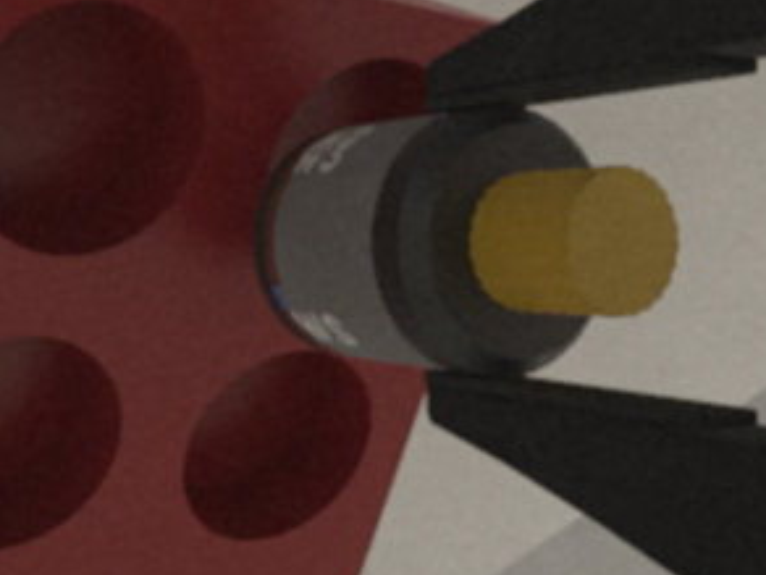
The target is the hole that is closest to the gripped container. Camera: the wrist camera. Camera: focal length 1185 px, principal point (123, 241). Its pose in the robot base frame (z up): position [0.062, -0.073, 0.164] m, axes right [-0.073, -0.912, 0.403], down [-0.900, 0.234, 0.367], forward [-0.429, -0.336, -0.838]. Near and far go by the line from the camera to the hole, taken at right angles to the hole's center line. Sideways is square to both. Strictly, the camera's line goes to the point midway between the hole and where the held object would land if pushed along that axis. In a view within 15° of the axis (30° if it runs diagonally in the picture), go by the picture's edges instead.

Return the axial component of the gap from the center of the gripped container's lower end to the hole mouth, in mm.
7.7
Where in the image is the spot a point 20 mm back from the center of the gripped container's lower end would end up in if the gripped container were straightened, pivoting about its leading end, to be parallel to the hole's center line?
(447, 312)
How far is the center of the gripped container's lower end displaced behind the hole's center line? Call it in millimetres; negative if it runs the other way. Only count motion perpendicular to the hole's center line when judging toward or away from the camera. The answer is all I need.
-4.5
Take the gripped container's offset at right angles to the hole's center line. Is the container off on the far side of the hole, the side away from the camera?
No
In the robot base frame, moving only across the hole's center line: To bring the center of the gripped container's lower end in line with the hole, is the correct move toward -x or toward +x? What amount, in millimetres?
4.0 mm +x
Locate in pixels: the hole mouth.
(367, 172)
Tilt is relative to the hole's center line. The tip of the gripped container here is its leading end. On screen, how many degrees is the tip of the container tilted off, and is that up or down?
19.0°, down
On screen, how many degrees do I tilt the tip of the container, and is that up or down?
19.0°, up
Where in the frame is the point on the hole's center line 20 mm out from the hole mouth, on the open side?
(471, 230)
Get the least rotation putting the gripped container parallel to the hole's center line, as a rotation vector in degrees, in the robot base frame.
[-4, -21, 0]
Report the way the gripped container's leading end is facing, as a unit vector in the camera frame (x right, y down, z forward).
[-0.41, 0.00, 0.91]
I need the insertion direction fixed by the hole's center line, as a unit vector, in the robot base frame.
[0.00, 0.00, -1.00]
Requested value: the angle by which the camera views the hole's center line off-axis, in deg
40.6
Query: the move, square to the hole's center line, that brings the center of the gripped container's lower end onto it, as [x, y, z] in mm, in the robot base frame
[4.0, -9.0, 0.0]
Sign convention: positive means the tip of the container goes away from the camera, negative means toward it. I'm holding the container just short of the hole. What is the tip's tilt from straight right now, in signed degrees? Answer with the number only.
10.4
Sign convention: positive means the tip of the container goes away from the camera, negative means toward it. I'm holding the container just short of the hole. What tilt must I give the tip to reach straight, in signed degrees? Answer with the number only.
-10.4
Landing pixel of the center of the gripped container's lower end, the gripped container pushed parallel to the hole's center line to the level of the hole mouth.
(305, 218)
